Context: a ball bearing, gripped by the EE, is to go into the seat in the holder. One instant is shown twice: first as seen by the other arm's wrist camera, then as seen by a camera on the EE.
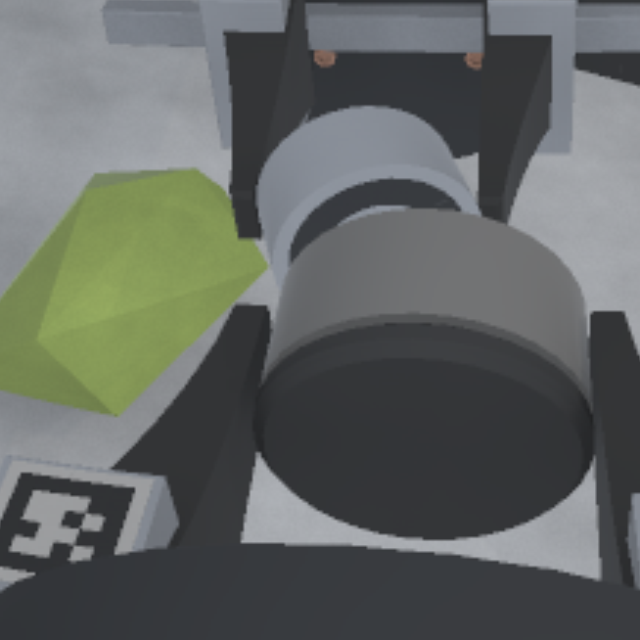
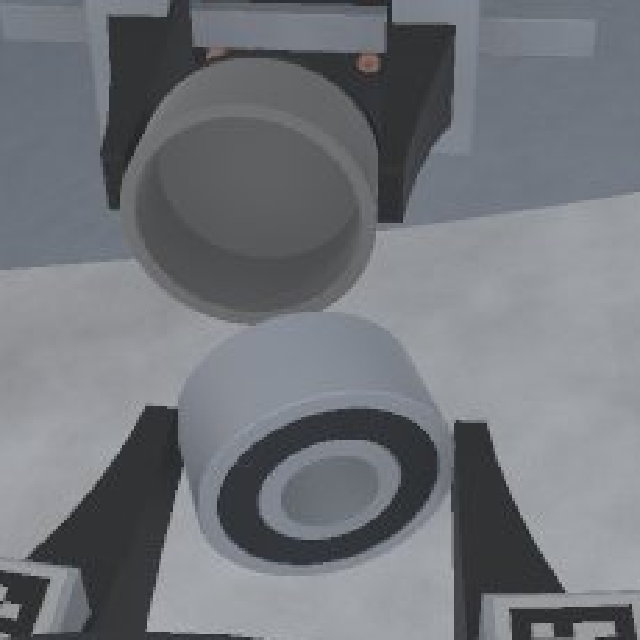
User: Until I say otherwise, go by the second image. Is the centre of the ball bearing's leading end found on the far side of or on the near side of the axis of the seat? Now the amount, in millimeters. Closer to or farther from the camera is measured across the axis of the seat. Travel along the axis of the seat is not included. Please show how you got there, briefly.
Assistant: The second image: leading end at (298, 409), seat at (246, 221)
The first image: leading end at (379, 251), seat at (432, 320)
Let g be the gap along the axis, d the offset away from the second image's camera, and s the offset to the right in the second image
s ≈ 13.5 mm
In the second image it looks 24.9 mm out along the axis: 0.54 g + 0.84 d - 0.06 s = 24.9
In the first image it looks 10.8 mm out along the axis: 0.73 g - 0.65 d - 0.19 s = 10.8
Solving: g = 29.0 mm, d = 12.0 mm
So: Far side, 12.0 mm
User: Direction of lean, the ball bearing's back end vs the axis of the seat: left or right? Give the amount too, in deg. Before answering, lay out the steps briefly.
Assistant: Leading end at (298, 409)
10 mm back along its center line: (316, 455)
If it were straight, that would be at (291, 455)
The difference has a component of 24.1 px right
At about 7.27 px/mm, that's 24.1 / 7.27 = 3.3 mm
Its back end leans asin(3.3 / 10) = 19° that way, so its leading end points left
So: Right, 19 degrees
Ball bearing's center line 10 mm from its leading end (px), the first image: (365, 215)
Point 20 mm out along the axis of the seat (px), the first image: (439, 225)
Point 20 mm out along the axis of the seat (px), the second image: (227, 291)
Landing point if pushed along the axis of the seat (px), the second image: (314, 296)
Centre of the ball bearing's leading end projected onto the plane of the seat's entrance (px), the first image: (362, 384)
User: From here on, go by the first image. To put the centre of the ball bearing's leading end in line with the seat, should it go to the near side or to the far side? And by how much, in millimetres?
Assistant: Near side, 15.7 mm
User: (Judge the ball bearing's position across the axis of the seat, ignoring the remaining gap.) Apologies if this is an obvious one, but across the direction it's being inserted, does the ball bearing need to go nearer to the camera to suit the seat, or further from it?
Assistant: nearer
